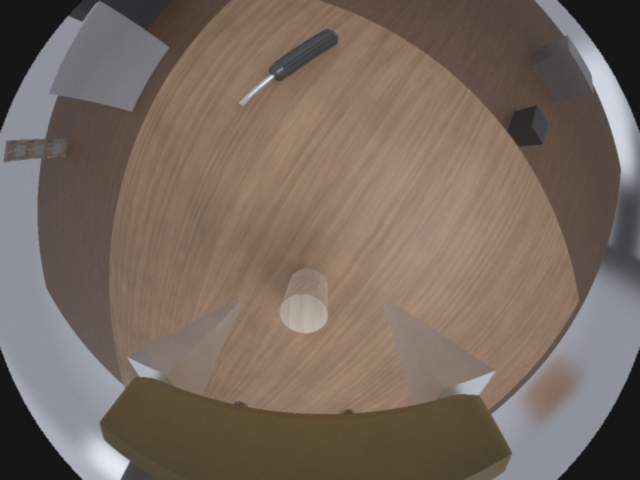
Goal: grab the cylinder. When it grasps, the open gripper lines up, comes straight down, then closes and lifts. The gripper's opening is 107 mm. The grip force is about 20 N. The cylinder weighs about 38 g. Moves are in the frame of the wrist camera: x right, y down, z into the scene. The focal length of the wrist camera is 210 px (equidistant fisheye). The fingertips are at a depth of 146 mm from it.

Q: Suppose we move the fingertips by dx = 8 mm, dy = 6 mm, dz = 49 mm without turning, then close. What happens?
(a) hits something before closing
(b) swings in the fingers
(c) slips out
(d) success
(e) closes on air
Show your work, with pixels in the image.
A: Open fingertips: (266, 294) and (376, 294)
Their height above the table: 19 mm
Way in: clear.
The fingers overlap it by 33 mm from their tips.
Width at the pads: 38 mm
Once gripped, the pads press on it head-on.
Weight: about 38 g
Center of mass: (306, 298), 1 mm horizontally from the middle of where it's gripped
The pads can hold that.
Answer: d
